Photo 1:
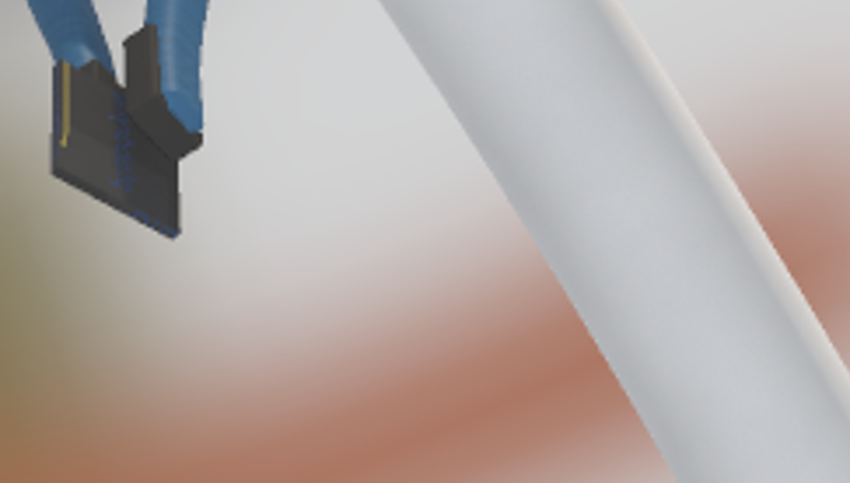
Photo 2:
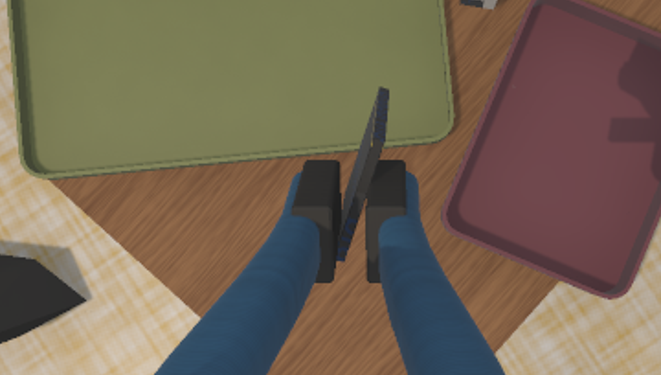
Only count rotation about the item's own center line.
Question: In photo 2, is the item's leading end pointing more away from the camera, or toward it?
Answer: away
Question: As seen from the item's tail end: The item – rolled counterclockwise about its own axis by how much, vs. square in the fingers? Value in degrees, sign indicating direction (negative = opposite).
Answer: -18
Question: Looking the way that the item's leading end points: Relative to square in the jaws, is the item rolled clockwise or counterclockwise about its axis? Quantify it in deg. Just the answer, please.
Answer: clockwise, 18 degrees
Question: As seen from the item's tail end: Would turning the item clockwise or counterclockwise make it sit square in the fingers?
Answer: counterclockwise
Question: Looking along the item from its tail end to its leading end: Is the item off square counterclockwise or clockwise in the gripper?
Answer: clockwise
